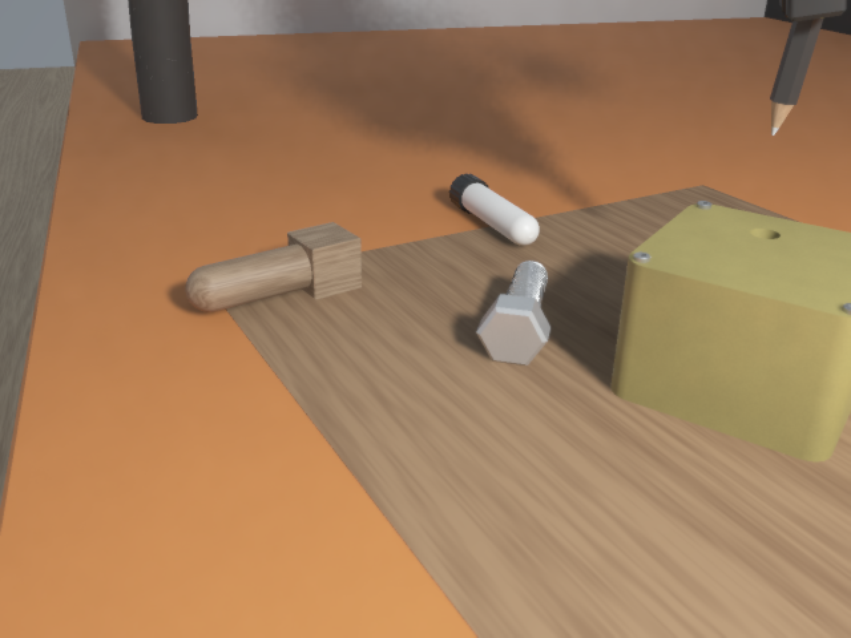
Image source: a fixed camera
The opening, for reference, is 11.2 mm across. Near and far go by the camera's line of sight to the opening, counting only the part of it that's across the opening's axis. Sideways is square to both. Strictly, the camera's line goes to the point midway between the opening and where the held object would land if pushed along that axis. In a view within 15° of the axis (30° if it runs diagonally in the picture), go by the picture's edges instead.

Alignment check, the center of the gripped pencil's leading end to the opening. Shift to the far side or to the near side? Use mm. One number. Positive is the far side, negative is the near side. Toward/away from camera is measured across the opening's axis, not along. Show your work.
Bottom at [772, 134], opening at [765, 233]
Gap along the axis ≈ 29.7 mm
Pushed straight in, it lands at [758, 204]
Its miss has a component of 28.0 px to the far side
Scale that way ≈ 0.8 px/mm
Offset = 28.0 / 0.8 = 35.0 mm
Answer: -35.0

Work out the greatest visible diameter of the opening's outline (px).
31 px

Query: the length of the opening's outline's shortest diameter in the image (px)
10 px

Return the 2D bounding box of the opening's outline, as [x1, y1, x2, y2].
[750, 228, 780, 239]

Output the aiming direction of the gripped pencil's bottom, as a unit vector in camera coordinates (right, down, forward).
[-0.10, 0.87, 0.49]

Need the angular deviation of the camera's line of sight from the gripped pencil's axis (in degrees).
76 degrees

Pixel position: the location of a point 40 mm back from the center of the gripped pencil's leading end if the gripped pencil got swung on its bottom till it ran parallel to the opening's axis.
[794, 31]

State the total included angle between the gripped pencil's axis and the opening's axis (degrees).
5 degrees
